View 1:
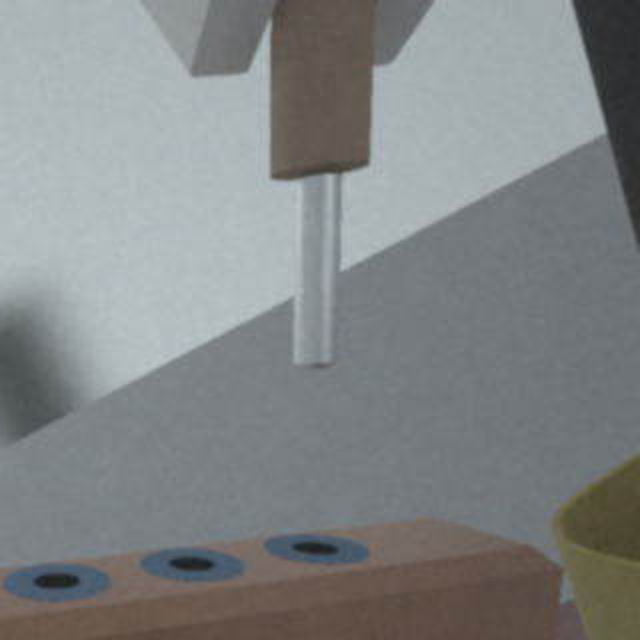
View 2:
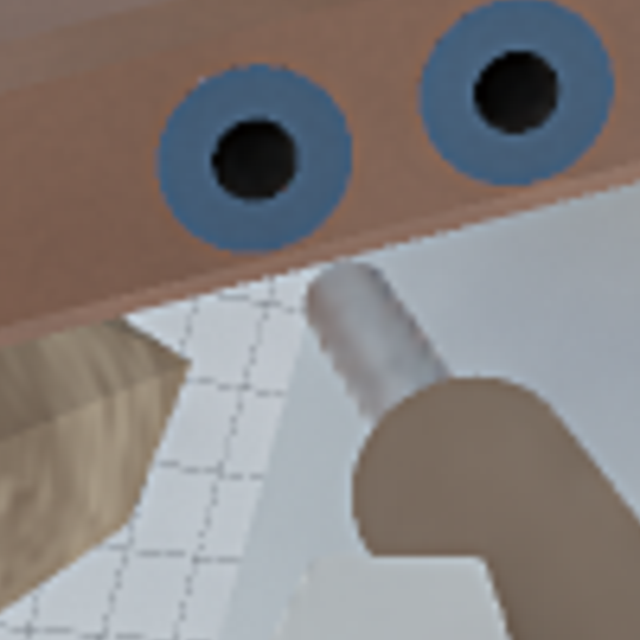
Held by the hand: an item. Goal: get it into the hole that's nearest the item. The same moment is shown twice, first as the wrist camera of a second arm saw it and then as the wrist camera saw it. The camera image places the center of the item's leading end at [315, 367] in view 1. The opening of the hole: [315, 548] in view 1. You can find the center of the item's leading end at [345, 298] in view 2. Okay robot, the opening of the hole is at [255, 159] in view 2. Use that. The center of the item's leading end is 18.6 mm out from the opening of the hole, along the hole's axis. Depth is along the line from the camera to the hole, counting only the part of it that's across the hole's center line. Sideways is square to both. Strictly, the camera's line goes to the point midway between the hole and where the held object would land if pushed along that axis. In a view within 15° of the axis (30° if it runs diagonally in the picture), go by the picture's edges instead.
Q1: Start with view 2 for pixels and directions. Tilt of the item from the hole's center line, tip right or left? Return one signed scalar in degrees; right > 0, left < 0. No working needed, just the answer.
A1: -2.3
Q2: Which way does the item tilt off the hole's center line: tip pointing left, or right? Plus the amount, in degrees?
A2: left, 2.3°
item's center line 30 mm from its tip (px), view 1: [321, 26]
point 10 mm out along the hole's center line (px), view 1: [320, 453]
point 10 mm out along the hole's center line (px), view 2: [289, 229]
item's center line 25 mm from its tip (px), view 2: [526, 580]
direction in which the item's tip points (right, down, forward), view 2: [-0.11, -0.21, 0.97]
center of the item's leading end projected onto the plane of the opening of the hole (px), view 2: [272, 158]
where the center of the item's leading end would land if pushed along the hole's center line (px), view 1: [306, 549]
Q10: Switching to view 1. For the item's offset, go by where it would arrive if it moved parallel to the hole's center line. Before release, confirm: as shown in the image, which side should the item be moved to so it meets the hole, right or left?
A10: Right
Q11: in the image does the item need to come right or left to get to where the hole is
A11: right
